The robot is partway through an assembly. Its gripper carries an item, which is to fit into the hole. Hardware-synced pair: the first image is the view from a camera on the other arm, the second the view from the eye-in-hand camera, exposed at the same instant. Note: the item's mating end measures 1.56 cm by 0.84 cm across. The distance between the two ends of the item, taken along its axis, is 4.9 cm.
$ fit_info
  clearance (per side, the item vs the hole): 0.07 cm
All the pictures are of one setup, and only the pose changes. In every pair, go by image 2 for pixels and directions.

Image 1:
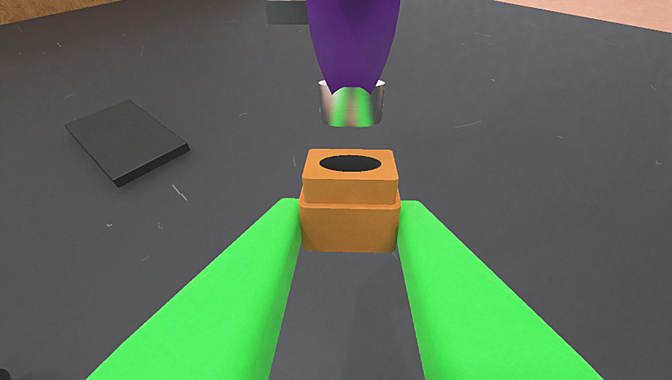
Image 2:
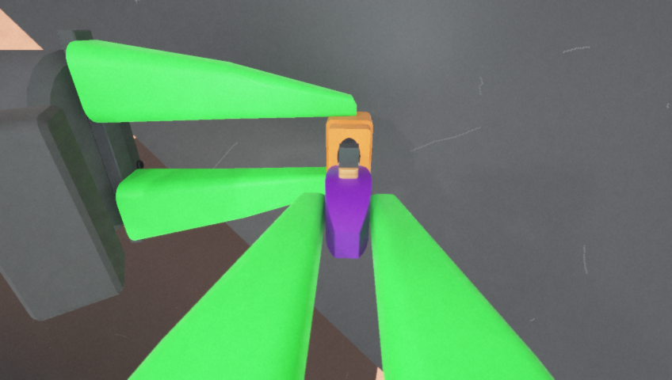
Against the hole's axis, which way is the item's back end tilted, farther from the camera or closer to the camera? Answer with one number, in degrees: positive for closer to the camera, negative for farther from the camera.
0

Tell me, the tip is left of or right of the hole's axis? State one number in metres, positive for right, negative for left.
0.0000

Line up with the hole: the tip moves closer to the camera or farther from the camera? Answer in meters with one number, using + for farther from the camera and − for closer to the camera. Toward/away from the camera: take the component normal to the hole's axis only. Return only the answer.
0.0000

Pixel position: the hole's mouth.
[348, 157]

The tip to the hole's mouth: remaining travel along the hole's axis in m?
0.0120 m

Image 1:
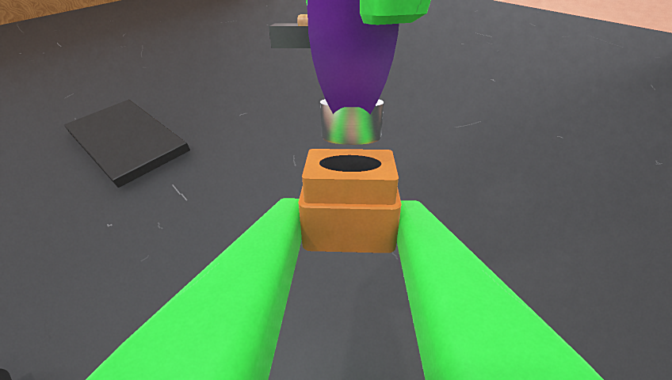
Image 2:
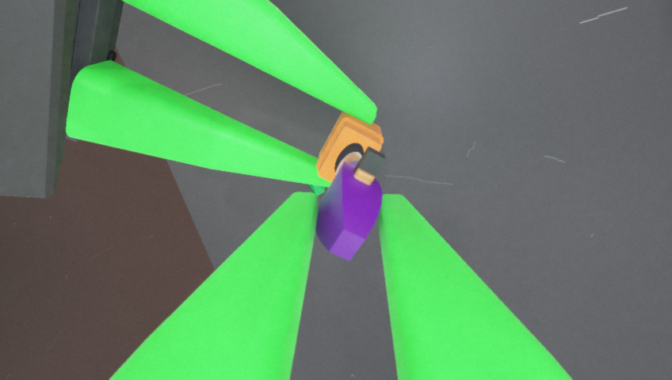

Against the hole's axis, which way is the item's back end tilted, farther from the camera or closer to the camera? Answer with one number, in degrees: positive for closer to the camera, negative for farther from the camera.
0

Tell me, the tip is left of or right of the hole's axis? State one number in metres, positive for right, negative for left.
-0.0001

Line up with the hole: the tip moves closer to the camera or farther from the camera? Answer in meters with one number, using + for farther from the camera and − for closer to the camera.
-0.0001

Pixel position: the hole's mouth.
[348, 160]

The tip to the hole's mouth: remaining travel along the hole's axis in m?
0.0074 m
